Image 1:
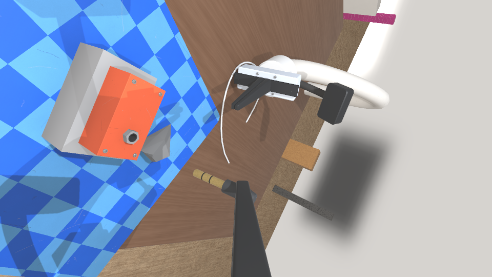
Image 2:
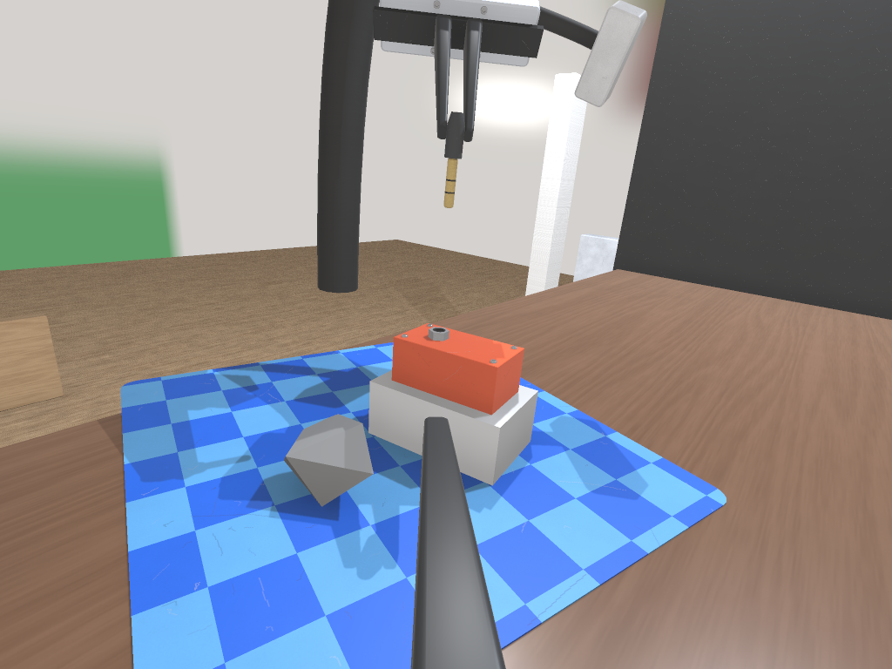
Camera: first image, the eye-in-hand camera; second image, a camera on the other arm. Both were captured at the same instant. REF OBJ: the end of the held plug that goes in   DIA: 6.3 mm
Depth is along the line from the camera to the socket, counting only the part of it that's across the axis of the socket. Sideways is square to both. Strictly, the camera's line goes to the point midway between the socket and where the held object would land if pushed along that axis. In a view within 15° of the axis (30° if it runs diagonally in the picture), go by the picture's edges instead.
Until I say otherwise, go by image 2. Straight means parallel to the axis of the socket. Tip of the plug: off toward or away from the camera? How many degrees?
Away, 5°
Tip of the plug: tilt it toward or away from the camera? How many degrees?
Toward, 5°
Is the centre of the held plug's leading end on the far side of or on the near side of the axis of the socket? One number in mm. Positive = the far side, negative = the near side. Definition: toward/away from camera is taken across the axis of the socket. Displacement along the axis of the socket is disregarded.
-0.1
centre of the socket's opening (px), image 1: x=132, y=137
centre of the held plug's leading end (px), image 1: x=194, y=172
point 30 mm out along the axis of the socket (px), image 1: x=152, y=148
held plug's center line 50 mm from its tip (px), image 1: x=248, y=195
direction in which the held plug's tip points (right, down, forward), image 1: [-0.87, -0.30, 0.39]
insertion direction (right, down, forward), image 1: [-0.82, -0.35, 0.45]
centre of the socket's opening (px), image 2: x=439, y=329
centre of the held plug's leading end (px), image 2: x=448, y=207
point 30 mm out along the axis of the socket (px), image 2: x=442, y=288
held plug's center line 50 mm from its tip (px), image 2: x=456, y=122
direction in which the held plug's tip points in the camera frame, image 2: [-0.09, 0.91, 0.41]
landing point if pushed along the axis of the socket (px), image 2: x=439, y=330
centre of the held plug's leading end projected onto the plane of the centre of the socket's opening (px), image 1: x=132, y=137
